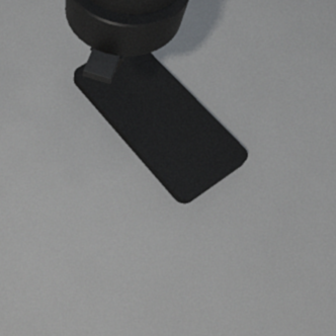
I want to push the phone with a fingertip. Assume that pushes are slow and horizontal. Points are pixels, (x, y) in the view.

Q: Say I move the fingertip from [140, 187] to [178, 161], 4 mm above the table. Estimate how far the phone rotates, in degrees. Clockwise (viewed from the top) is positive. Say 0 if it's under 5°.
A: -17
